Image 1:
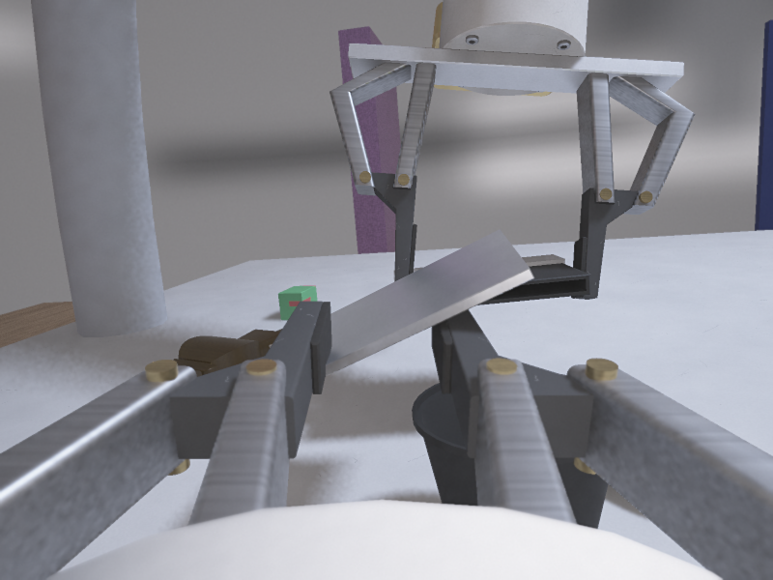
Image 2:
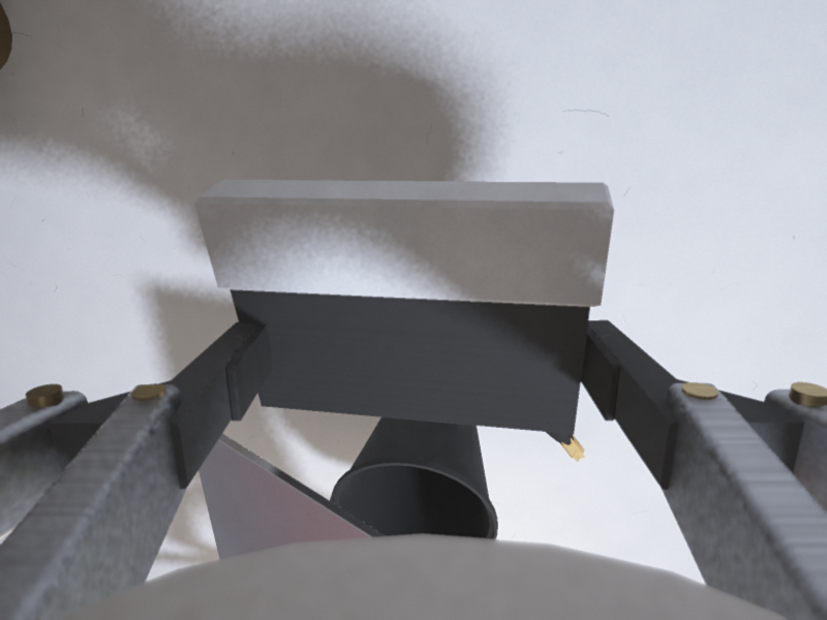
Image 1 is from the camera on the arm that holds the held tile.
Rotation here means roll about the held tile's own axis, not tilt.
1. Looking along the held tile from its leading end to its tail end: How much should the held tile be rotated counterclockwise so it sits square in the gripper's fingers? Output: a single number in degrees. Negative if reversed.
28
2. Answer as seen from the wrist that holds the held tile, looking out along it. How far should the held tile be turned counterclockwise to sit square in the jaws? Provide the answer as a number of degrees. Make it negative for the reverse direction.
-28
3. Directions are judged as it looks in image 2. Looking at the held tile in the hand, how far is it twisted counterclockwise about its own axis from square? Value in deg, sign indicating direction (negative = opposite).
-28
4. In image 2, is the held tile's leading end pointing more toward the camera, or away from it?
toward
